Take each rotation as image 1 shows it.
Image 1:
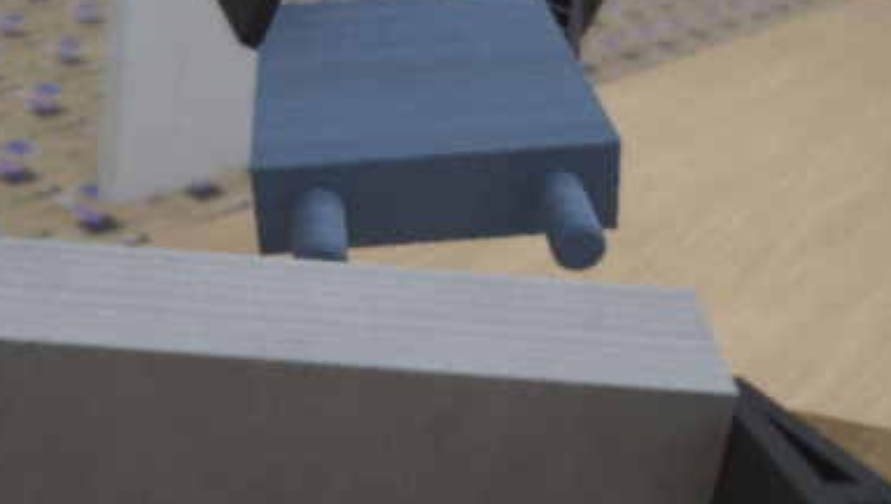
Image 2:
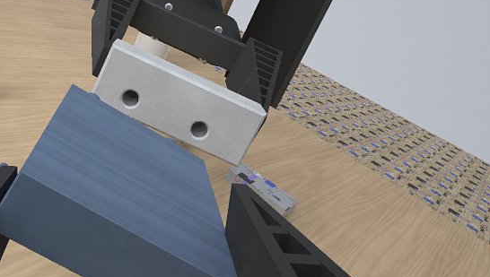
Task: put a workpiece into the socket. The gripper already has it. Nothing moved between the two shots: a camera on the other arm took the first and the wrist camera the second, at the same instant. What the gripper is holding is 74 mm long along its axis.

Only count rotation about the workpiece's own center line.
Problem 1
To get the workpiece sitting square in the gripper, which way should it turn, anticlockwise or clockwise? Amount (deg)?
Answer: clockwise, 27°
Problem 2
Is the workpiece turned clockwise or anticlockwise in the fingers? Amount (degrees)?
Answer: anticlockwise, 27°
